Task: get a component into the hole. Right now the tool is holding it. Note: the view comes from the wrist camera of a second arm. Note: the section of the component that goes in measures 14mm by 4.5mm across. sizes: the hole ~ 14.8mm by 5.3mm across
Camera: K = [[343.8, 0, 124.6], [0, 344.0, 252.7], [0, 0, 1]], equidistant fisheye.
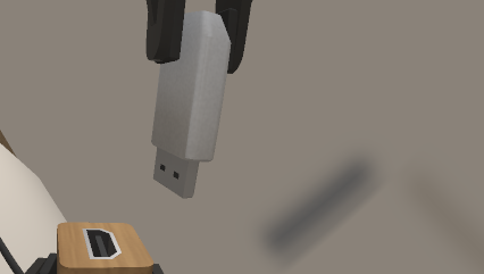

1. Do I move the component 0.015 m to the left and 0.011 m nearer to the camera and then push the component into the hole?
Not yet. Swing the component's back end 4 degrees further from the camera, pivoting on its tip. Roll it 13 degrees clockwise, as seen from its back end. Then make that move, and guide it straight in.

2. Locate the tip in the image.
(174, 188)

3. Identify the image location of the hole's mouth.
(101, 242)

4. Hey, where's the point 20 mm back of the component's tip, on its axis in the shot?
(186, 105)

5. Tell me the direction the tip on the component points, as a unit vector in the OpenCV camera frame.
[-0.09, 0.87, 0.49]

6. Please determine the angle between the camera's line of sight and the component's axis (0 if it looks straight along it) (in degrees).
73

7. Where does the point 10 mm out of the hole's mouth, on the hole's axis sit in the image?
(104, 199)

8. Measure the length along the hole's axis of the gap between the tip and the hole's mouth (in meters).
0.011

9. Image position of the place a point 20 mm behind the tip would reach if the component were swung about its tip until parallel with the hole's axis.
(185, 105)

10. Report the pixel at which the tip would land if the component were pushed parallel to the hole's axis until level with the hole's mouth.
(168, 231)
